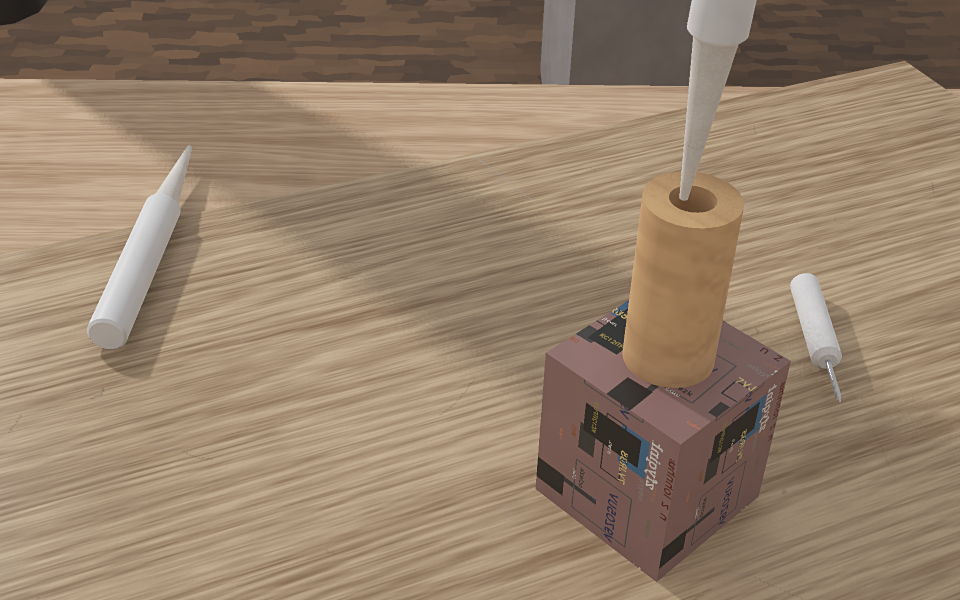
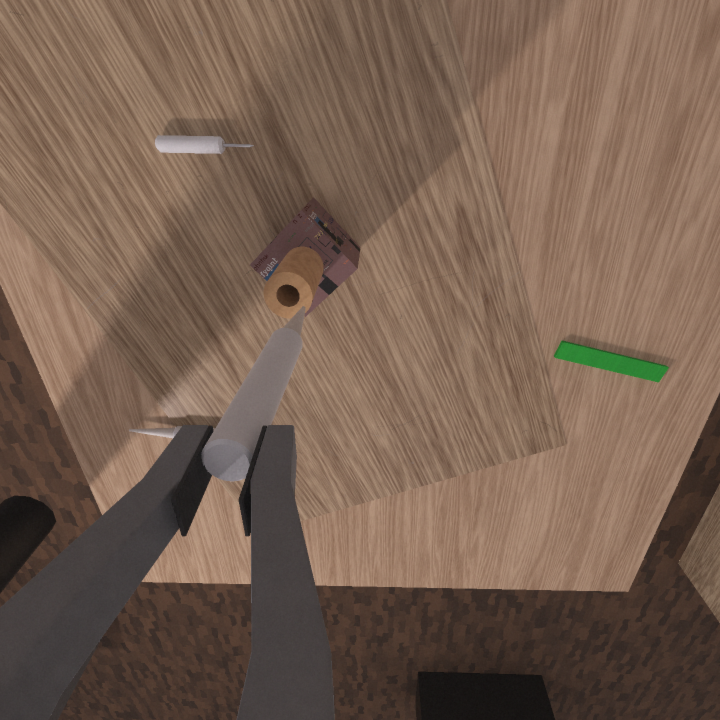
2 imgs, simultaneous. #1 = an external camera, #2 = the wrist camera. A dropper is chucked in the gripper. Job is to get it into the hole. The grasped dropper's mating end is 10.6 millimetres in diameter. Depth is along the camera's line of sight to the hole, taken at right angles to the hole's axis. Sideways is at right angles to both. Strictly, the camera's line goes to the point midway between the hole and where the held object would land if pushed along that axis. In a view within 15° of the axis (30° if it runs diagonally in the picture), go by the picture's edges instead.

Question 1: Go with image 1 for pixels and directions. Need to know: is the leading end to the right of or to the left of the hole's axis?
Left
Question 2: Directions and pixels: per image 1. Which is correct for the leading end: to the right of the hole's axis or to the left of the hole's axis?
Left
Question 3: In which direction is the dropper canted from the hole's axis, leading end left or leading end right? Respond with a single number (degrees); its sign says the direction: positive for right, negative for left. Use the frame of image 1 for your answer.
-2
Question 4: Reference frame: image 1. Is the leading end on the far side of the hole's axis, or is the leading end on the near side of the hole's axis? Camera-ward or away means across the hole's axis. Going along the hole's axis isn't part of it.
Near side
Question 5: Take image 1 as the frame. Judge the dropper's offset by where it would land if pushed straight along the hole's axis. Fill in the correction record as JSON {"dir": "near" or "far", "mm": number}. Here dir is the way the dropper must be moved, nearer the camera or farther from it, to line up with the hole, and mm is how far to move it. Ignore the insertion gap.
{"dir": "far", "mm": 10}
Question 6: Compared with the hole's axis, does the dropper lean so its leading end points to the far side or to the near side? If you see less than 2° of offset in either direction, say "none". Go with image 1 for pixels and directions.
none
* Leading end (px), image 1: (683, 198)
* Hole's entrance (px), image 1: (693, 198)
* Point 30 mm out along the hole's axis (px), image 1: (709, 96)
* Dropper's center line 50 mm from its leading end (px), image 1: (721, 13)
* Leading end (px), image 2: (303, 308)
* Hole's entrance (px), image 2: (288, 295)
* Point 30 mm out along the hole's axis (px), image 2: (276, 317)
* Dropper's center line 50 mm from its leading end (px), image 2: (284, 347)
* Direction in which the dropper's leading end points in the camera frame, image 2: [0.04, -0.44, 0.90]
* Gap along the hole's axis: 6 mm
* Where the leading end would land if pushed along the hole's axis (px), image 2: (305, 303)
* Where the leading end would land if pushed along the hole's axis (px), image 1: (680, 218)
